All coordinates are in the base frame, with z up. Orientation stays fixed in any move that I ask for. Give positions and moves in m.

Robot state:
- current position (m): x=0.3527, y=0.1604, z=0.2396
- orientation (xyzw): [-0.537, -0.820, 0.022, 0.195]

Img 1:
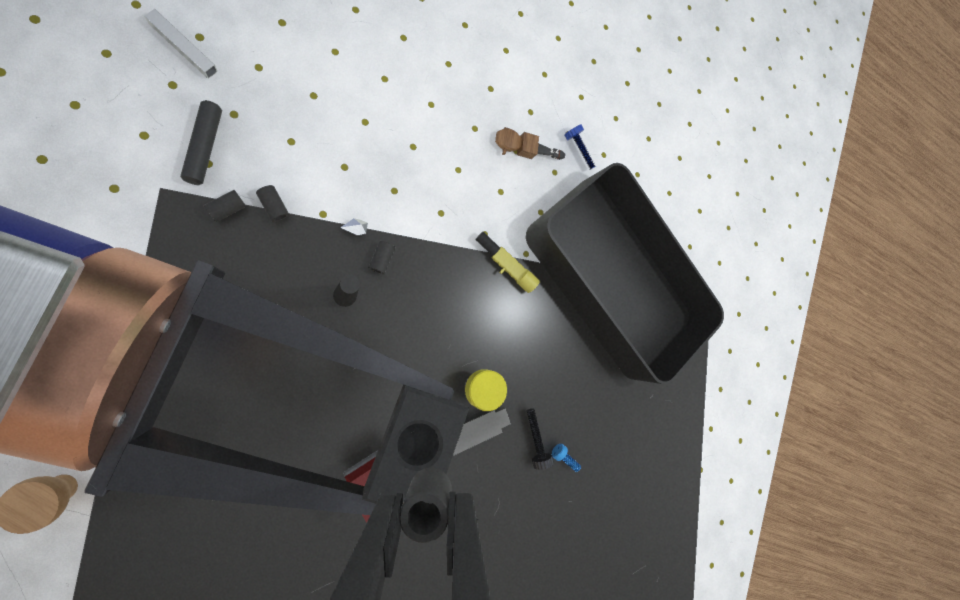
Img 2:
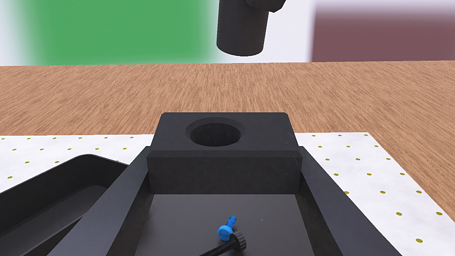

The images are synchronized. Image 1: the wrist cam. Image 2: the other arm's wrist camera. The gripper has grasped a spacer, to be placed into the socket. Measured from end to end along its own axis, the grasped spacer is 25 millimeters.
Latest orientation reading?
[-0.537, -0.820, 0.022, 0.195]
